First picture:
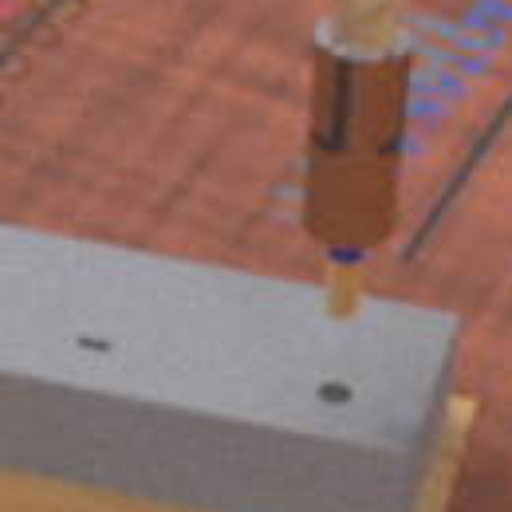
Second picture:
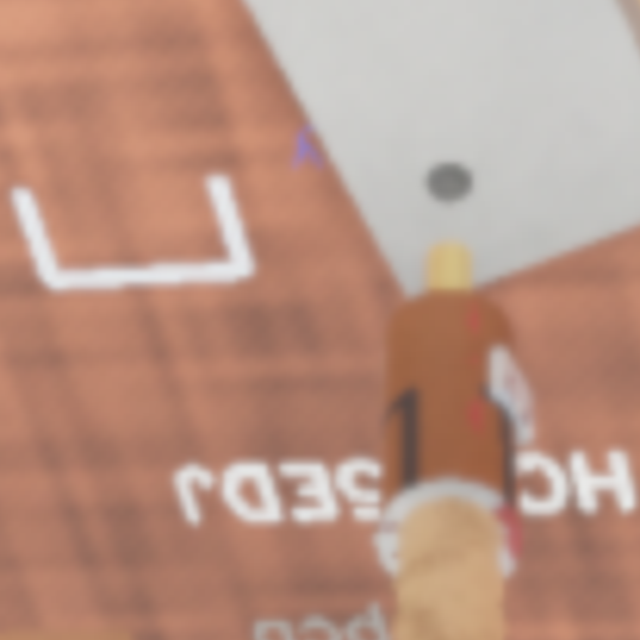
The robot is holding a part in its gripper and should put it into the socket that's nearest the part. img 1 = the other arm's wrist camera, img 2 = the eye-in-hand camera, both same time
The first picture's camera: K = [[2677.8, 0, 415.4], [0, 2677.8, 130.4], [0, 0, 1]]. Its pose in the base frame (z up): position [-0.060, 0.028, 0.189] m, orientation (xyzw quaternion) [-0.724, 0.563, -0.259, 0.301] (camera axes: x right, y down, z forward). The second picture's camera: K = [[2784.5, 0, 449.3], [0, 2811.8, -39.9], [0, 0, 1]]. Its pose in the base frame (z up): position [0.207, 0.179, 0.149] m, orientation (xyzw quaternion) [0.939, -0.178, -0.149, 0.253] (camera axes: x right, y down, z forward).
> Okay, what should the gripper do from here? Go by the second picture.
It's lined up and straight, so slide it straight in.
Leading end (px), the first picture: (341, 310)
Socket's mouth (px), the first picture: (334, 393)
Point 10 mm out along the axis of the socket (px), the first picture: (340, 316)
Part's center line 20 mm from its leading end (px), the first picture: (354, 146)
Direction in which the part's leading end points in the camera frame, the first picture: [-0.08, 0.85, 0.52]
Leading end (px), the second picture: (449, 258)
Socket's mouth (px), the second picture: (449, 182)
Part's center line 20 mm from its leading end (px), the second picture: (449, 420)
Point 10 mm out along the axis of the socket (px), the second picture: (449, 253)
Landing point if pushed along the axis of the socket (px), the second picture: (449, 182)
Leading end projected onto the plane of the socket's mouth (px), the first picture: (334, 393)
